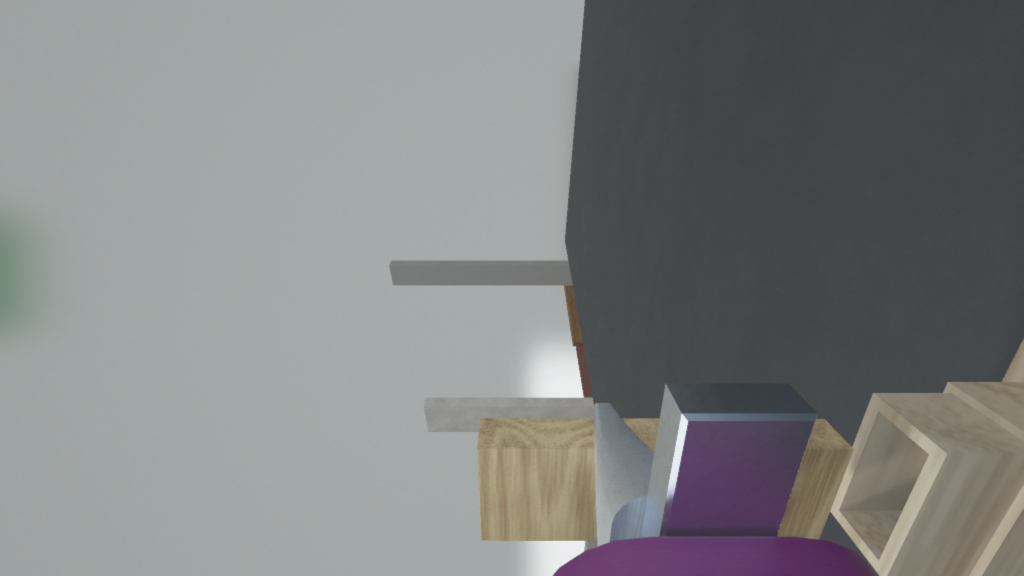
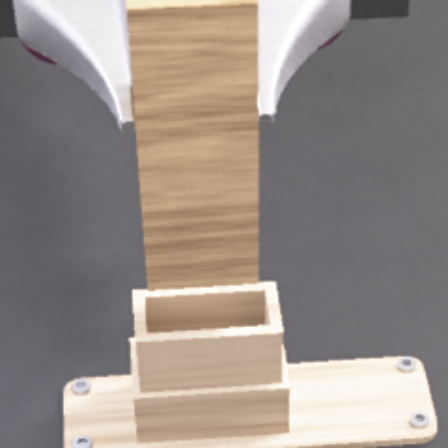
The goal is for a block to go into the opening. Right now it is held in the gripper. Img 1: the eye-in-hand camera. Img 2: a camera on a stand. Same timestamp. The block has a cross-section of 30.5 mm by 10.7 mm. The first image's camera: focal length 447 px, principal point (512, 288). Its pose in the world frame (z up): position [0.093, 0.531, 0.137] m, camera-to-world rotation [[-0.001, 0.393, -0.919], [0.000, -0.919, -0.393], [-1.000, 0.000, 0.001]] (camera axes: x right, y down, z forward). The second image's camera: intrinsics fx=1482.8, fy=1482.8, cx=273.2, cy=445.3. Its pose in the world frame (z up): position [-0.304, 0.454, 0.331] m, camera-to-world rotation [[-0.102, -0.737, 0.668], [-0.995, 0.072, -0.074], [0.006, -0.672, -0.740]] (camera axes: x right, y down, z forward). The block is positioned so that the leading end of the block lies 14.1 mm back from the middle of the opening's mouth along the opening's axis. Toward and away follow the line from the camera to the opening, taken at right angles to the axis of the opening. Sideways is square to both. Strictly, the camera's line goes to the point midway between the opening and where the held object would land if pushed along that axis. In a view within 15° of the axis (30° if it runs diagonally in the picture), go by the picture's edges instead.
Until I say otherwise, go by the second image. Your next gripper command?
It's lined up and straight, so slide it straight in.
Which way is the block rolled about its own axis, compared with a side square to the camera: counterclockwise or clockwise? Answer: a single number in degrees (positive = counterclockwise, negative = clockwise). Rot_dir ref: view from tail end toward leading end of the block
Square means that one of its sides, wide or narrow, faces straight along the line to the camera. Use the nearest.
3
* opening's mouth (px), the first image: (878, 485)
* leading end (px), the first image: (822, 480)
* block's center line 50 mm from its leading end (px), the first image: (626, 480)
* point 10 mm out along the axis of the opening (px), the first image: (839, 485)
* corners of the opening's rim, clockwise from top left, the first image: (878, 410), (929, 454), (878, 560), (838, 510)
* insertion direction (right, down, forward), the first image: [1.00, 0.00, 0.00]
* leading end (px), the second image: (202, 275)
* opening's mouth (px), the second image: (206, 311)
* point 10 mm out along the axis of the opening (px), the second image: (205, 284)
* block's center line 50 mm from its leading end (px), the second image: (196, 125)
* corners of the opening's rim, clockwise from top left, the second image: (144, 297), (265, 289), (270, 325), (146, 333)
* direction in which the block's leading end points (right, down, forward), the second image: [-0.01, 0.67, 0.74]
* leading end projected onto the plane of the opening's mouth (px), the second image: (203, 313)
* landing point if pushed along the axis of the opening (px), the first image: (877, 480)
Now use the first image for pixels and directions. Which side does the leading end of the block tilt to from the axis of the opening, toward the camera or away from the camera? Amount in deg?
0 deg
